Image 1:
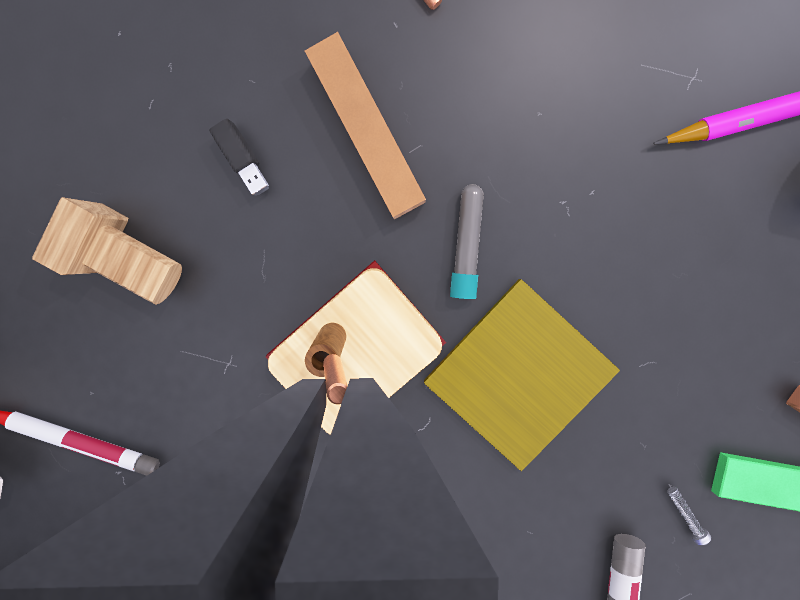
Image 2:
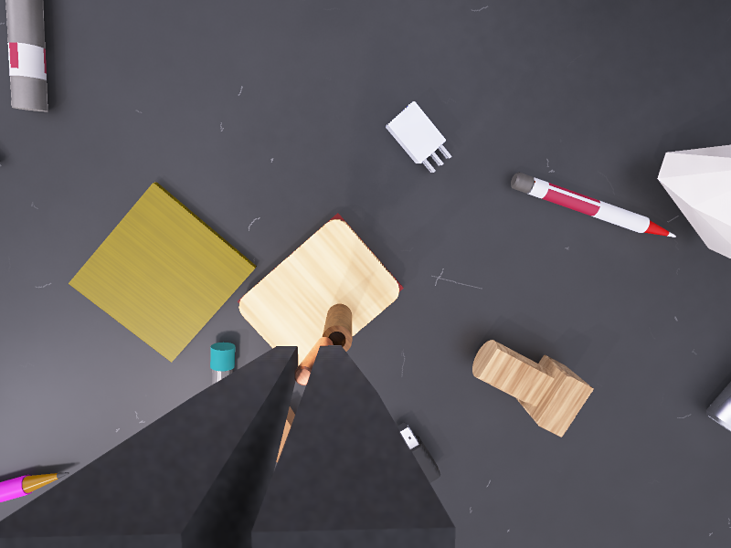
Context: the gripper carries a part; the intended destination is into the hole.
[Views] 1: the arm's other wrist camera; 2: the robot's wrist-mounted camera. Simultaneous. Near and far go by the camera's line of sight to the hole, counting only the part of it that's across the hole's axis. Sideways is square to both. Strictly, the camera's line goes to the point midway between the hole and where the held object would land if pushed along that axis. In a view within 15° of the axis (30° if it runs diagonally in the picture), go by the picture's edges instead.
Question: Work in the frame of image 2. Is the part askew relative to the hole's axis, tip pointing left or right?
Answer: Right
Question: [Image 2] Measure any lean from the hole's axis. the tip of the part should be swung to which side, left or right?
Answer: left
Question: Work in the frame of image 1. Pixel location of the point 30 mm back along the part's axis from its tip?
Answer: (337, 387)
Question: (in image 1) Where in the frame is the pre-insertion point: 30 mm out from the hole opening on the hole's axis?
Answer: (310, 385)
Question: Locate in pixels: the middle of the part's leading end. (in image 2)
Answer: (325, 344)
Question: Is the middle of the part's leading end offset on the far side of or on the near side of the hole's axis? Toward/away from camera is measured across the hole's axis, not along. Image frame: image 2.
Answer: Far side
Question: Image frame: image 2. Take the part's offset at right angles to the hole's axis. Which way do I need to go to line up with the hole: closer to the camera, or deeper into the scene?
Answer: Closer to the camera.
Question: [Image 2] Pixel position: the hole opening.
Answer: (336, 340)
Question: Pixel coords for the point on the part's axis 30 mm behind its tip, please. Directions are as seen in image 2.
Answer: (308, 369)
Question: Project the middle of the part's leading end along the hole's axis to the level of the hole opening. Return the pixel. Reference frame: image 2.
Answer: (325, 341)
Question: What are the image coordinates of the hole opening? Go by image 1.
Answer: (321, 360)
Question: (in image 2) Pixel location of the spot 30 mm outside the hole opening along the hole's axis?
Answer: (334, 364)
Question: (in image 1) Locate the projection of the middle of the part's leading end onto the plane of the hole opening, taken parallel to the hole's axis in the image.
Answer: (333, 359)
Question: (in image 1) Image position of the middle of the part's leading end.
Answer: (332, 362)
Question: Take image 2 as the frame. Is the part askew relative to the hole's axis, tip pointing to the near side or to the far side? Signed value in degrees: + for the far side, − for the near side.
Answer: -1
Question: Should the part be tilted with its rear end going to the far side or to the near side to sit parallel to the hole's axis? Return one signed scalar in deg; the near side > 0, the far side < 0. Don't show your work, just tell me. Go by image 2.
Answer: 1
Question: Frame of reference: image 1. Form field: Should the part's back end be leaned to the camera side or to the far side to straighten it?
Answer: The back end should be leaned 3° to the far side.
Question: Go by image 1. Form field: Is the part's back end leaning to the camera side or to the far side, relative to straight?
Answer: The back end leans 3° to the camera side.
